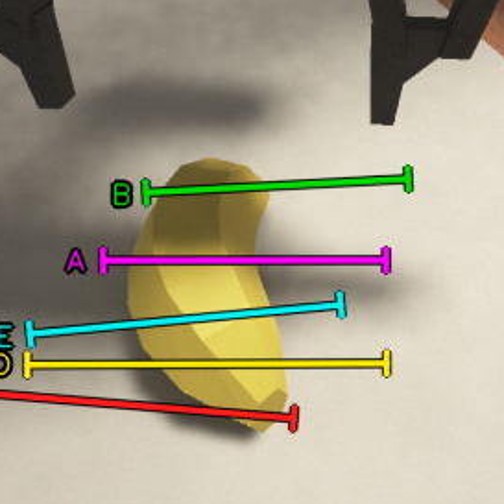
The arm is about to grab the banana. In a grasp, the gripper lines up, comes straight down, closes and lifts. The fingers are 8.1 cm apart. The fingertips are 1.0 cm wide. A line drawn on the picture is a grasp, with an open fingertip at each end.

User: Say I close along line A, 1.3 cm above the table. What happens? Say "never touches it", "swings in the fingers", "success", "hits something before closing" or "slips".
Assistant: success
